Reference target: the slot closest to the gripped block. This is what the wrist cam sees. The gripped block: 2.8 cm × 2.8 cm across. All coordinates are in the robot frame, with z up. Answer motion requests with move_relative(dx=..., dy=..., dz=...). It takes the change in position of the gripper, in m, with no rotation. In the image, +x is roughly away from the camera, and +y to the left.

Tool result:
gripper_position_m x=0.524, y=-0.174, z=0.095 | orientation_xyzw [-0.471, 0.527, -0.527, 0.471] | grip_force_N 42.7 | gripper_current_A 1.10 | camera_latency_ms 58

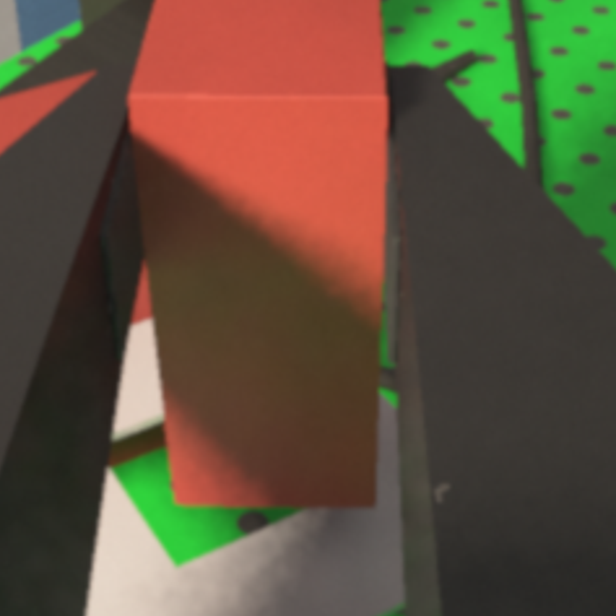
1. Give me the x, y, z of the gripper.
x=0.524, y=-0.174, z=0.095
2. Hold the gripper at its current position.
move_relative(dx=0.000, dy=0.000, dz=0.000)
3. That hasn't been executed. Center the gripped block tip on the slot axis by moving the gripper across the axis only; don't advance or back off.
move_relative(dx=0.001, dy=0.010, dz=0.000)
